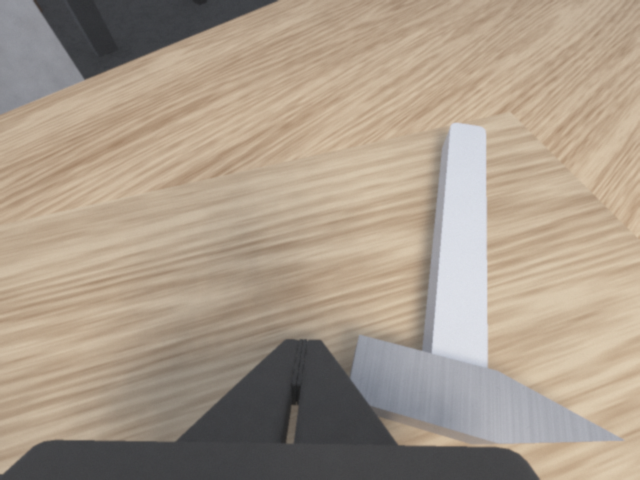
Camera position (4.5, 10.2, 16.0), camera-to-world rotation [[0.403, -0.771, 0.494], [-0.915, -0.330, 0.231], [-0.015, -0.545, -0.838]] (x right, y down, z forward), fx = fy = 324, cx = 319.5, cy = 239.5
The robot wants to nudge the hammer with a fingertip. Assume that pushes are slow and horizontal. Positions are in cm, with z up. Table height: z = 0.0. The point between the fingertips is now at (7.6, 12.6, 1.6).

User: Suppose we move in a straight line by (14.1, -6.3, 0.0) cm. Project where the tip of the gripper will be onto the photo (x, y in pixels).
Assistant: (496, 172)

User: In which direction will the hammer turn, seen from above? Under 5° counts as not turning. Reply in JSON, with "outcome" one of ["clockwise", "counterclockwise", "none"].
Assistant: {"outcome": "clockwise"}
